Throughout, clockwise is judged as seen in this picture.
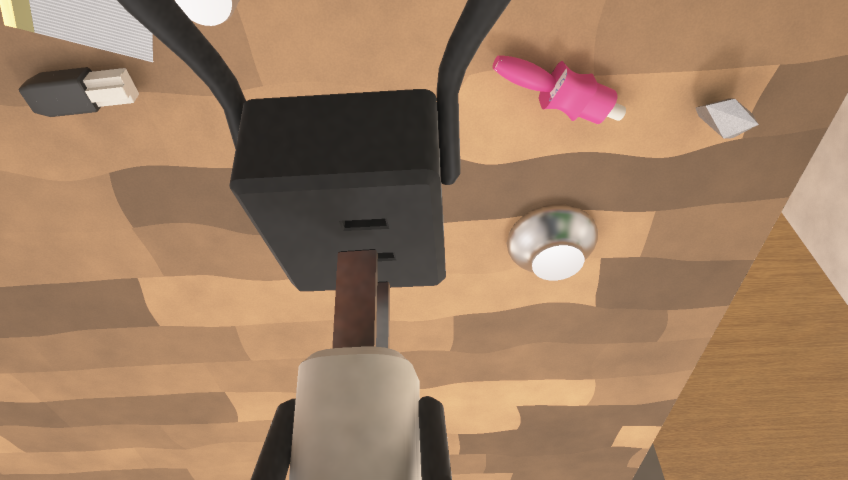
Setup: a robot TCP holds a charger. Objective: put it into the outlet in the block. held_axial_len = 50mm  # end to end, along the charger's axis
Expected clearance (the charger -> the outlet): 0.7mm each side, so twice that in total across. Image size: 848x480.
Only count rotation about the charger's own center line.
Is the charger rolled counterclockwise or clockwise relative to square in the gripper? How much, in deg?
7° counterclockwise
